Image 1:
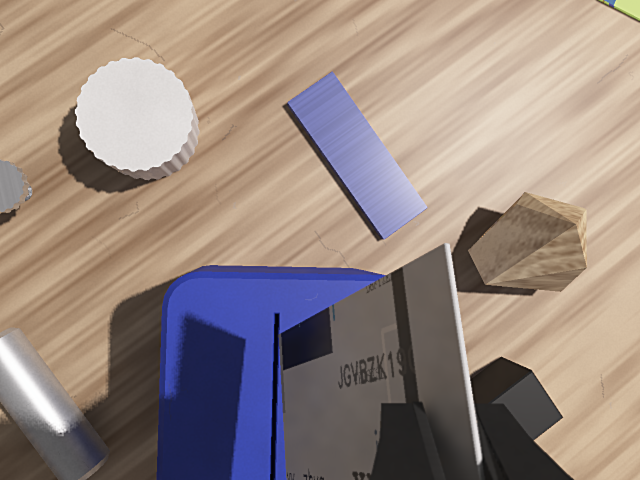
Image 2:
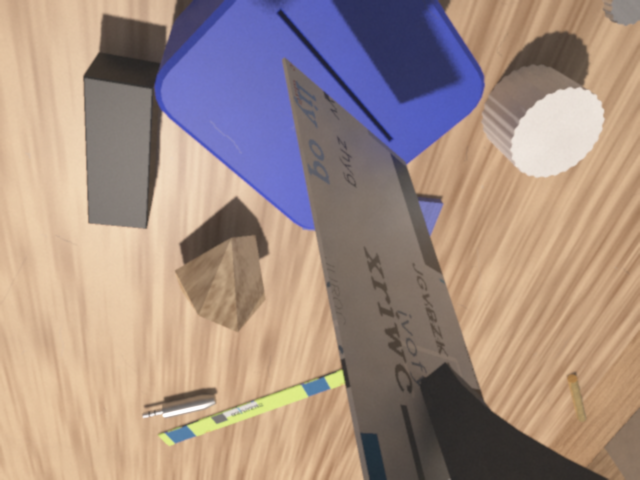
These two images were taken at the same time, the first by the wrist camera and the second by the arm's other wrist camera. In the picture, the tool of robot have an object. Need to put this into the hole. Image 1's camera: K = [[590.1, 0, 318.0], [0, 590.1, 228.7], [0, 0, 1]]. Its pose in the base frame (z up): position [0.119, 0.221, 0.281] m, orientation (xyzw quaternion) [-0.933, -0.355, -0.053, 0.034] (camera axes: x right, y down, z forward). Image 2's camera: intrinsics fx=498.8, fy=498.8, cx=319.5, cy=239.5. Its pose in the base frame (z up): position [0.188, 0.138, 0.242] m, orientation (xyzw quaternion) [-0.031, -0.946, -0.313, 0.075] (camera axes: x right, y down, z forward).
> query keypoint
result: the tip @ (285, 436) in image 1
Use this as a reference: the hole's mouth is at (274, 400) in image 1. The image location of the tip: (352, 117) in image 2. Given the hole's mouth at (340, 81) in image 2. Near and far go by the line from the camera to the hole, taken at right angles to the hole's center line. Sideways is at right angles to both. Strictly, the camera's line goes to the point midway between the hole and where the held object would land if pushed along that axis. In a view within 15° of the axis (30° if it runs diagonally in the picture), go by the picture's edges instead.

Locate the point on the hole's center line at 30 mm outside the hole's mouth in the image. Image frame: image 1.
(280, 431)
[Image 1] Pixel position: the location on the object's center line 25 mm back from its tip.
(318, 435)
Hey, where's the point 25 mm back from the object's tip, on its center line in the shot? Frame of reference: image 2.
(374, 195)
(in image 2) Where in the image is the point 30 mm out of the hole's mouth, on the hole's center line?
(363, 121)
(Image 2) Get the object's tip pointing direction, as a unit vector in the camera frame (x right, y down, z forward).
[-0.17, -0.85, 0.50]
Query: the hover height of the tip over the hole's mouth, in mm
28.3
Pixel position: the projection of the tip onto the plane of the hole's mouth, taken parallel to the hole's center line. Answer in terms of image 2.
(332, 80)
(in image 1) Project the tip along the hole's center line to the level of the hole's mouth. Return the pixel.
(279, 407)
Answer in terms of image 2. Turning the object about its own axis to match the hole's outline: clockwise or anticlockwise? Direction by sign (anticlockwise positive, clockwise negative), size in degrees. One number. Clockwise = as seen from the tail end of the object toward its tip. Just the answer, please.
-1
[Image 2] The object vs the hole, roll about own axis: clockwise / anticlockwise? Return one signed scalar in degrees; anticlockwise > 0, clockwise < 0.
1
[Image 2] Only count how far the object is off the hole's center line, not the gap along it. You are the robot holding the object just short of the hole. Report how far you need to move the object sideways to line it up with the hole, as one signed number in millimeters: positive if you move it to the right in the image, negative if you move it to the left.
+1.9 mm
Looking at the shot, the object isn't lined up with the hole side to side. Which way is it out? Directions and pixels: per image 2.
Left
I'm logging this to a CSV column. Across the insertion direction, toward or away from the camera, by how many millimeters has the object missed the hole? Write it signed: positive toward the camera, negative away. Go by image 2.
1.6
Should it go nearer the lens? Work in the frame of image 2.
No
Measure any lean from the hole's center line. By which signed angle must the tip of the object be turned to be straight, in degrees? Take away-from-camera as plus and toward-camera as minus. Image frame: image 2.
+20°
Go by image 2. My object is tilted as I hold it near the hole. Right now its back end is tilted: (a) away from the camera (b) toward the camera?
a
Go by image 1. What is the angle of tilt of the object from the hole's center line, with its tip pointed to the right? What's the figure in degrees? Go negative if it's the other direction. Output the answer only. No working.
-17
